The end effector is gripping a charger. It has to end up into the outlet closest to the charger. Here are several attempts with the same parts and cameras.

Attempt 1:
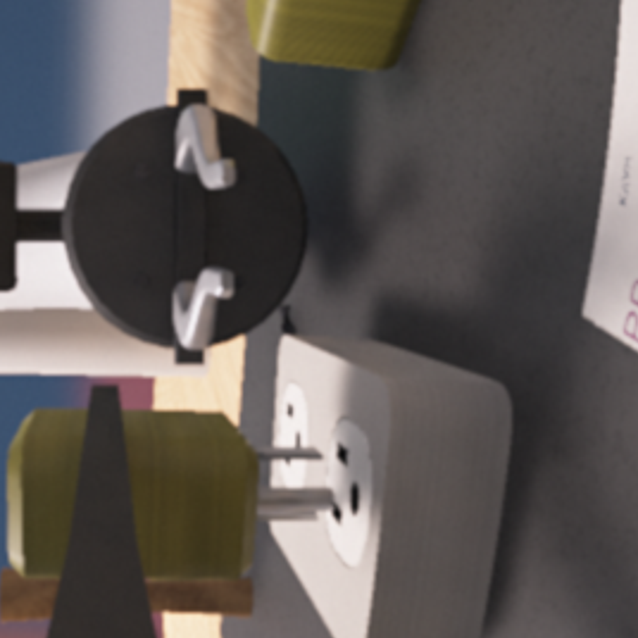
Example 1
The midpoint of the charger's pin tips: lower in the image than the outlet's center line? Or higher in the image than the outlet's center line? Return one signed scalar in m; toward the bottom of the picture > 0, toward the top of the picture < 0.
0.0000
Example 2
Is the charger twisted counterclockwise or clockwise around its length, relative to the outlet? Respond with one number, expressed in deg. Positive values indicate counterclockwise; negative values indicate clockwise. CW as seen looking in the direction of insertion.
0
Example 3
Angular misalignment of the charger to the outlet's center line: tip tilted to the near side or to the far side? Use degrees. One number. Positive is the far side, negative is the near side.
0
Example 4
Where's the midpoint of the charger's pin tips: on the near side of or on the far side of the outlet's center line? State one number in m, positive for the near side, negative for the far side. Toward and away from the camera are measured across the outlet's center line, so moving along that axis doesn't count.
0.0000
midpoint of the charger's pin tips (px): [324, 490]

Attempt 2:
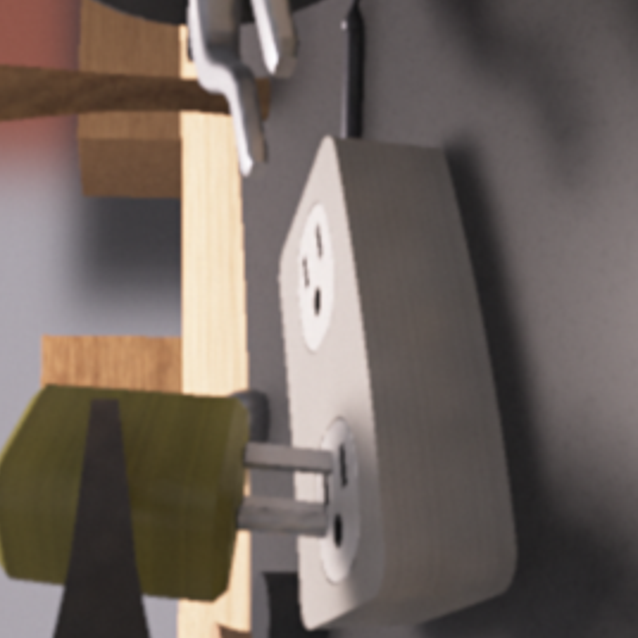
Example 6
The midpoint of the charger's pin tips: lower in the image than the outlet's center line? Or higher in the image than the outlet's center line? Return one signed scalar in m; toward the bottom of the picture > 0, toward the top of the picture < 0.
0.0009
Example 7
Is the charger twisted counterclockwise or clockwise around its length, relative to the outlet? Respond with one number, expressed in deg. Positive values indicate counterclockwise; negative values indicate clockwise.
36
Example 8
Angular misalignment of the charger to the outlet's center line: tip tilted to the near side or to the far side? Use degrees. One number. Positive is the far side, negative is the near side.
-13
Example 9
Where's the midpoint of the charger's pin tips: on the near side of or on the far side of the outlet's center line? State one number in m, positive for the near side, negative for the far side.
0.0033
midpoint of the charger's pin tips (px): [328, 506]

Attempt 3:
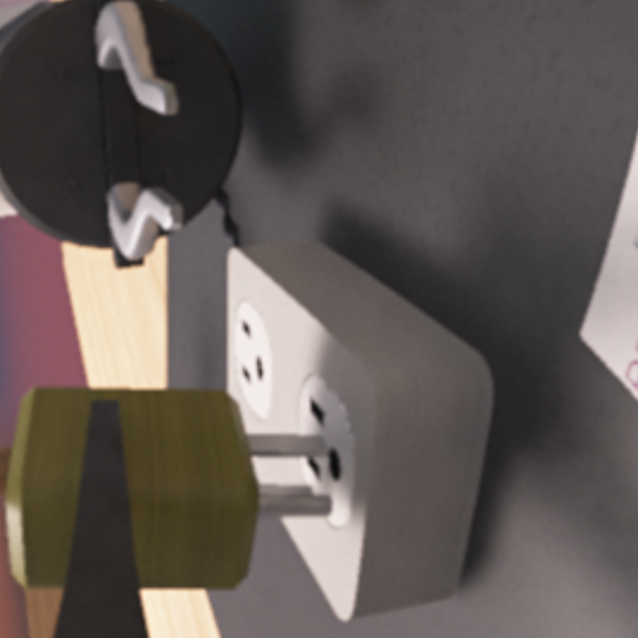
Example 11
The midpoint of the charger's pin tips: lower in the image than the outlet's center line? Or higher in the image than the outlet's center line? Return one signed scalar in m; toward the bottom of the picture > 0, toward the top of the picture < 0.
0.0073
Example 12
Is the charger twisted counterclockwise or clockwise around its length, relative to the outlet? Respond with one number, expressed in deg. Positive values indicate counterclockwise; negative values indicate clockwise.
-7
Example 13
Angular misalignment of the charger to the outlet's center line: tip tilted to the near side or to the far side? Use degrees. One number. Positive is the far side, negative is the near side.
-5
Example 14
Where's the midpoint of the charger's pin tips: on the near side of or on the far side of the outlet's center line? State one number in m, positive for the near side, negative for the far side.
0.0025
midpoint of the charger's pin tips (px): [324, 487]

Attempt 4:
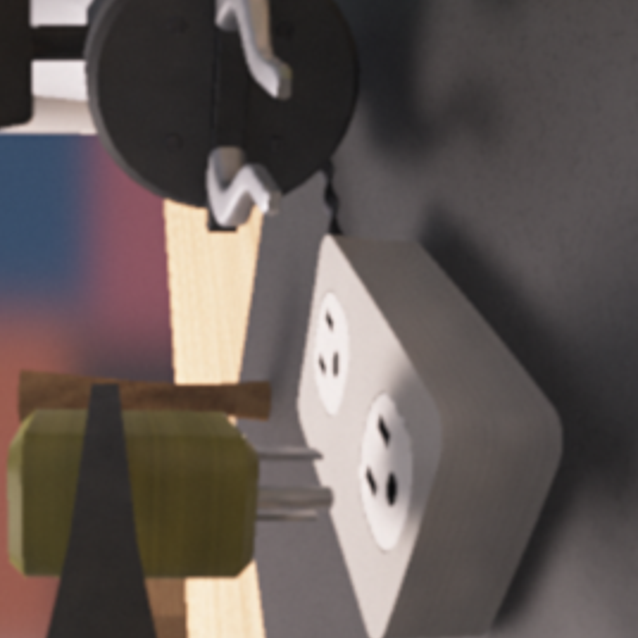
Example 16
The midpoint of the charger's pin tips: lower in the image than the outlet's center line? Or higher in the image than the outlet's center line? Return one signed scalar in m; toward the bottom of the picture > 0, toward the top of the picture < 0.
0.0039
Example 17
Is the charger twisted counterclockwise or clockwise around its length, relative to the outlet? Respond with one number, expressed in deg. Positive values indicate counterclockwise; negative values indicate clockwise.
23
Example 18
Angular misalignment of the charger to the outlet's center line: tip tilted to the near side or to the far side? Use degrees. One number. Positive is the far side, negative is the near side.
0
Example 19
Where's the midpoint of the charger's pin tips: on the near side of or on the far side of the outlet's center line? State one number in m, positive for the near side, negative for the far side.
-0.0020
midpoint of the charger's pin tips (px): [324, 490]

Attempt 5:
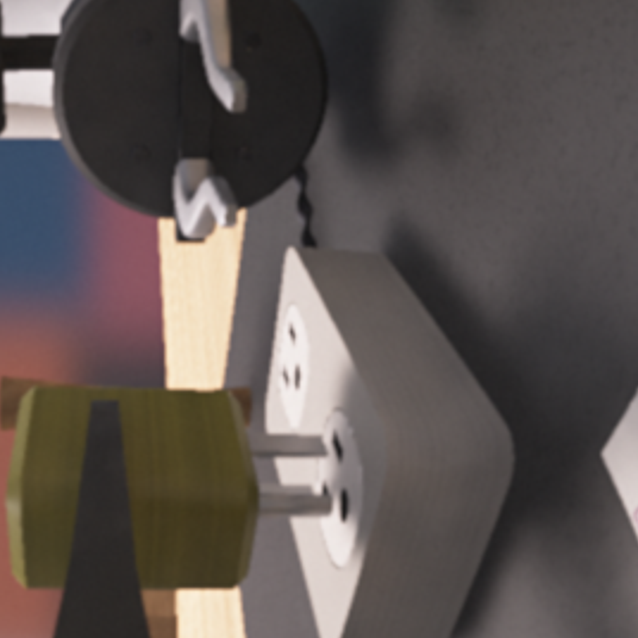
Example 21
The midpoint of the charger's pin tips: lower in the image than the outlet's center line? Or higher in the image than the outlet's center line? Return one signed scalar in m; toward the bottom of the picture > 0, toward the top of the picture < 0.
0.0000
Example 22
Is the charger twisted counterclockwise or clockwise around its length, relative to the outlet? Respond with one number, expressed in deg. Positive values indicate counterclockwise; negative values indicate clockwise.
0
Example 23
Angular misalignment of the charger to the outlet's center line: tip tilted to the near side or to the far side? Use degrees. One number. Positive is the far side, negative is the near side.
0
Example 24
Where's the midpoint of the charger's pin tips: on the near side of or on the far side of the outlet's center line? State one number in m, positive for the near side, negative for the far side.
0.0000
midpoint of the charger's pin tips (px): [324, 487]

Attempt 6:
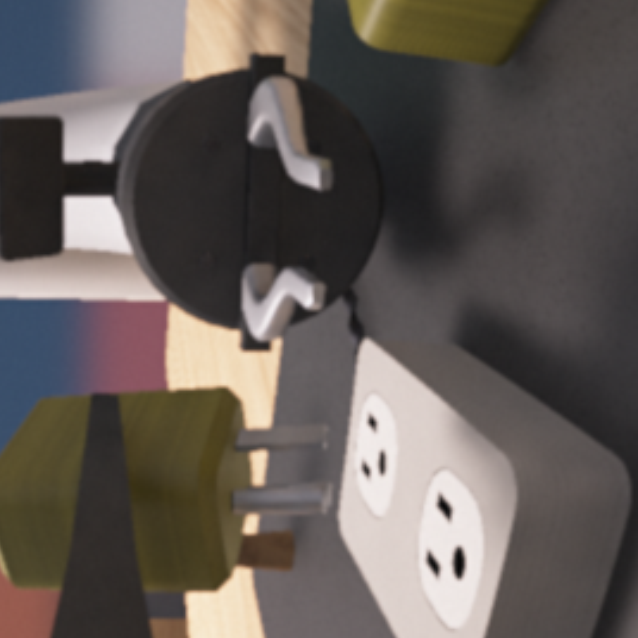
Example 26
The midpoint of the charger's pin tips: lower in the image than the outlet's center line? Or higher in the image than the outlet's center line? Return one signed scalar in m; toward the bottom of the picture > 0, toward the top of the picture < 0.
-0.0126
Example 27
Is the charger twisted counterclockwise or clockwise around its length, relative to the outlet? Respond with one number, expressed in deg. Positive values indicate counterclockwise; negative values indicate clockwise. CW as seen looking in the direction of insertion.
-9
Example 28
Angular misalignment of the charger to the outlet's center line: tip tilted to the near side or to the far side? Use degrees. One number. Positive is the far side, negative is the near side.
-20
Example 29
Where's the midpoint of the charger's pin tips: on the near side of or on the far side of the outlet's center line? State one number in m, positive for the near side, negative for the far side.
0.0049
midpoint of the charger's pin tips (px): [327, 481]

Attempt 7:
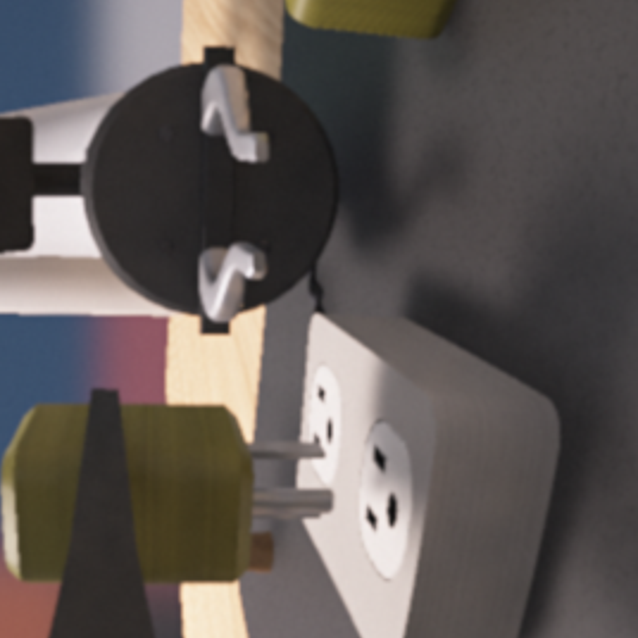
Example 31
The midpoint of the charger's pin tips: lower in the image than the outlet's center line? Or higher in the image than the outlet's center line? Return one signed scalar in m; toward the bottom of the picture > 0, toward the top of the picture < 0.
-0.0018
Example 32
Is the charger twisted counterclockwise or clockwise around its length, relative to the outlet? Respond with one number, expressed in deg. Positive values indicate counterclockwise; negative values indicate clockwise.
0
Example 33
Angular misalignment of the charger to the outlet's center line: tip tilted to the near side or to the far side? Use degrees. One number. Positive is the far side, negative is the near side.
-3
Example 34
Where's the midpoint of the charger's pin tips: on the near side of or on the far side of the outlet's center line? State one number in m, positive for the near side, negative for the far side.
-0.0043
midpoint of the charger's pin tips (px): [326, 489]

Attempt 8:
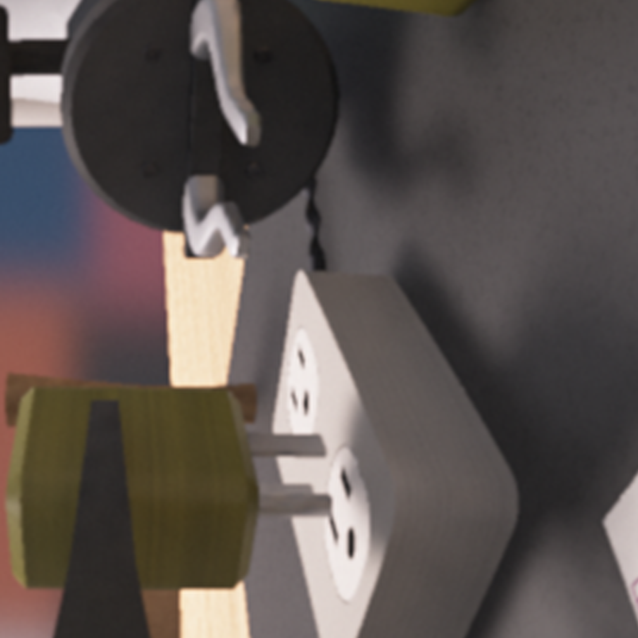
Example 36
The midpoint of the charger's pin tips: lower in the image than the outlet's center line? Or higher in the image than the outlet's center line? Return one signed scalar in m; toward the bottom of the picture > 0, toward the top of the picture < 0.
-0.0073
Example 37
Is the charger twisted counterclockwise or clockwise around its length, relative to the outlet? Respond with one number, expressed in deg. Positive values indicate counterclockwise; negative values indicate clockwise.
2
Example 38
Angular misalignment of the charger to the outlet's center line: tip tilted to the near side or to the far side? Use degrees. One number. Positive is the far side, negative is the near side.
0
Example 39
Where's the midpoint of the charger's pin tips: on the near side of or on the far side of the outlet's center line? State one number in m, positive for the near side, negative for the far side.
0.0036
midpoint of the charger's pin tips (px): [325, 486]
